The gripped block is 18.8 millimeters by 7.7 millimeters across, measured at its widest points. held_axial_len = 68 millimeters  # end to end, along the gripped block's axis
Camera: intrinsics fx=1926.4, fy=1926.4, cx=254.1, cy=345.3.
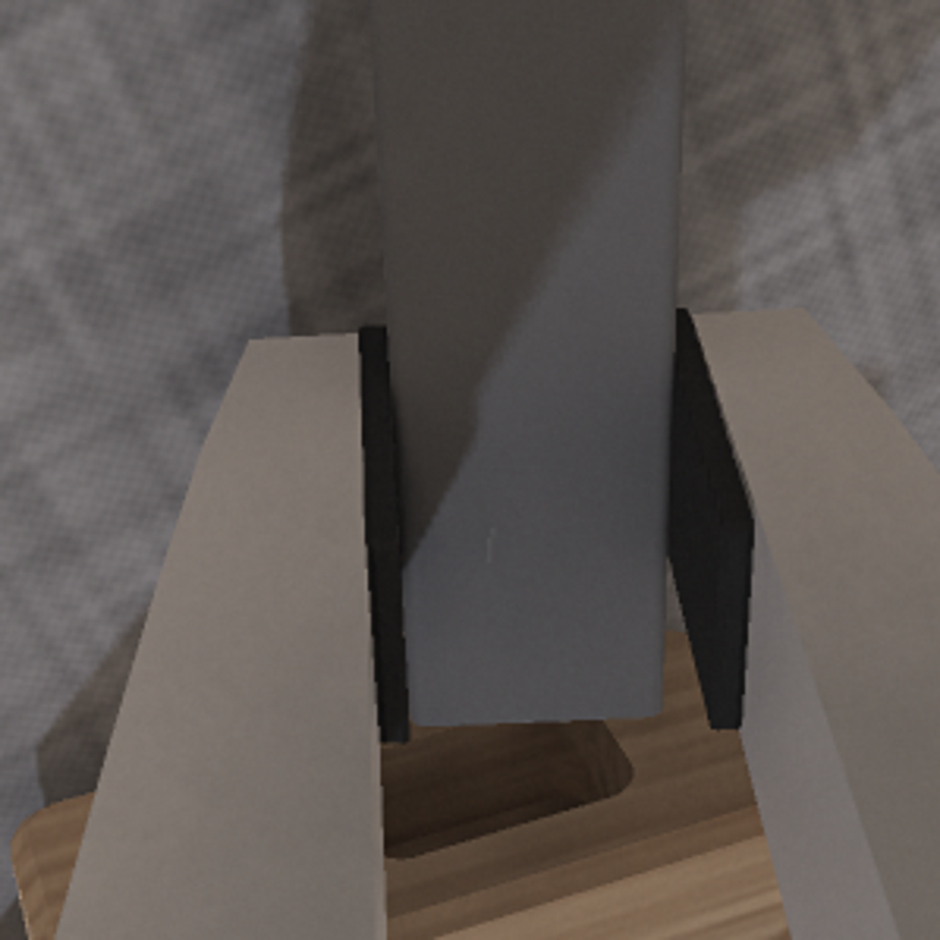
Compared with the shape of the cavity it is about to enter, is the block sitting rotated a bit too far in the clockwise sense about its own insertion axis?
Yes
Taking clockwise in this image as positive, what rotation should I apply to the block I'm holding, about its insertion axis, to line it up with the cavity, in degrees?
-19°
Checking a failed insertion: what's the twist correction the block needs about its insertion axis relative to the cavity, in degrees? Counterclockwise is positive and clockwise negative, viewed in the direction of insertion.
19°
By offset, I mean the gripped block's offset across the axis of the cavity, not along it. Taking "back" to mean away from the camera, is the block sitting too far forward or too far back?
too far forward
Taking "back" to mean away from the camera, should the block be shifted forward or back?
back
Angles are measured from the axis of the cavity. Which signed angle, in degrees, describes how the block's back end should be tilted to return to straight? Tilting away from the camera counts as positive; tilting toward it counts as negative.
-2°
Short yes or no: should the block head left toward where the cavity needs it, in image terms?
Yes
